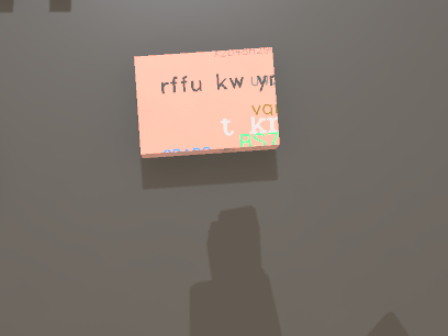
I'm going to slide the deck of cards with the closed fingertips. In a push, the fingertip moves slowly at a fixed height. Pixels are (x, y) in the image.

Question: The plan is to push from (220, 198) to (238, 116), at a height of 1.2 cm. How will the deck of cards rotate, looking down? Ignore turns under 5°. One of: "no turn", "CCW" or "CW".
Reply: CCW

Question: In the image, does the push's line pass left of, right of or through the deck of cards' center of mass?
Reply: Right of it

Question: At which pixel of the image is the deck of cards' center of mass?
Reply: (206, 103)
